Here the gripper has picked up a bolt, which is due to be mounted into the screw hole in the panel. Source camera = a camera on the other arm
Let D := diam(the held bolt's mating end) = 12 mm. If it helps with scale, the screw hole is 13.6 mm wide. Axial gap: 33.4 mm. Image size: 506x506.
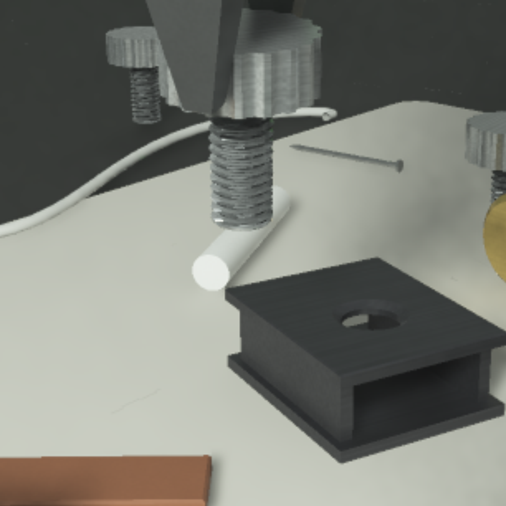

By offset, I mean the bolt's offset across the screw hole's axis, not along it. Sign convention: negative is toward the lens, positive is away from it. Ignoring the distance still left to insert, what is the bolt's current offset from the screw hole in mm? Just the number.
-31.4
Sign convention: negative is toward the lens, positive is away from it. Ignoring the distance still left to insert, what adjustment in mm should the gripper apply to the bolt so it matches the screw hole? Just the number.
31.4
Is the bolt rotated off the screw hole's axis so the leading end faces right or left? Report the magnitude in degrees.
left, 1 deg
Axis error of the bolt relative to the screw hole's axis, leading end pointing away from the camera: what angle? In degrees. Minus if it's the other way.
+5
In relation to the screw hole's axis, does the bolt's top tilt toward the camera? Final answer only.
yes
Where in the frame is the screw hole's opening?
[371, 314]
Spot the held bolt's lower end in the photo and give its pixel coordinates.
[242, 218]
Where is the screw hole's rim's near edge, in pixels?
[372, 326]
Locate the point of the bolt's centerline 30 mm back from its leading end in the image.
[240, 64]
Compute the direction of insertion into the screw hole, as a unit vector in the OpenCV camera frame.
[-0.01, 0.91, 0.41]
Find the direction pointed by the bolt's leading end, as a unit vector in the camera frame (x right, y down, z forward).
[-0.03, 0.87, 0.49]
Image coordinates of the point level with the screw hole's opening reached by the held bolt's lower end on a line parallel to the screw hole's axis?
[246, 377]
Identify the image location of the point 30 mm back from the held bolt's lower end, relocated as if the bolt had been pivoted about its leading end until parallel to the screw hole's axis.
[237, 59]
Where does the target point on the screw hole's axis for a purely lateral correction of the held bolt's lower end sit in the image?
[373, 170]
